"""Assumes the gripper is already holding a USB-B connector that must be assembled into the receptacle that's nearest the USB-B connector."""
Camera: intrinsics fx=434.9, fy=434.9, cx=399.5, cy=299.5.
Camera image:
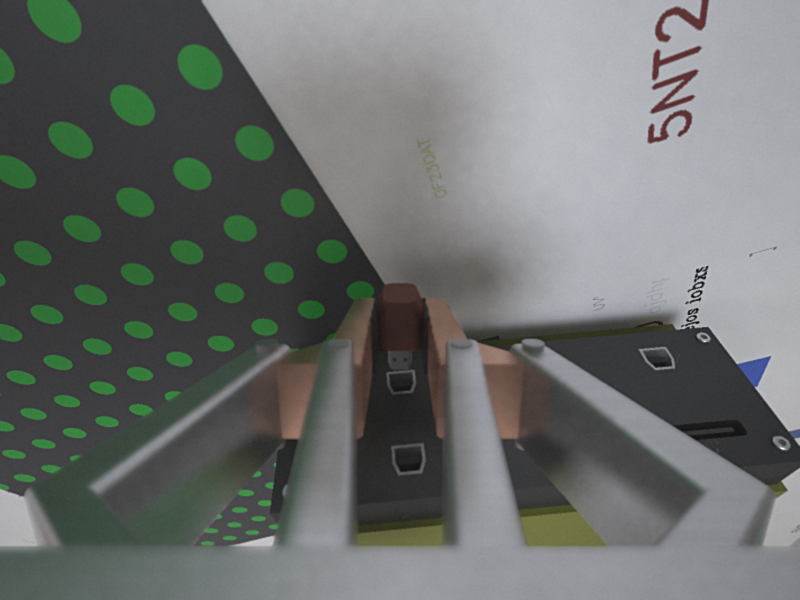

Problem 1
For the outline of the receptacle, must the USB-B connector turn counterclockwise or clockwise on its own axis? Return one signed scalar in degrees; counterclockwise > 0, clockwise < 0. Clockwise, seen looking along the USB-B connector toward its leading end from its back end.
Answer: 4
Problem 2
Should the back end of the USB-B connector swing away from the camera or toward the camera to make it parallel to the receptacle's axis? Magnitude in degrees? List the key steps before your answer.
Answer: If it were straight, the USB-B connector would be seen about 37° from end-on
It's seen about 37° from end-on
Its back end leans 37 - 37 = 0°
=> 0°
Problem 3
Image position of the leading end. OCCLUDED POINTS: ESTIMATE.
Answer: [400, 361]
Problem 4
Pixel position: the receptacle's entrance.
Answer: [401, 382]
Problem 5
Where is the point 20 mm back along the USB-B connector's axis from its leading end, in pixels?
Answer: [400, 321]
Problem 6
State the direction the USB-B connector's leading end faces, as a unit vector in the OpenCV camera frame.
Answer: [0.00, 0.70, 0.71]
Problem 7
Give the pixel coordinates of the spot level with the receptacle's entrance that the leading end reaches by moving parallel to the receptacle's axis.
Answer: [401, 378]
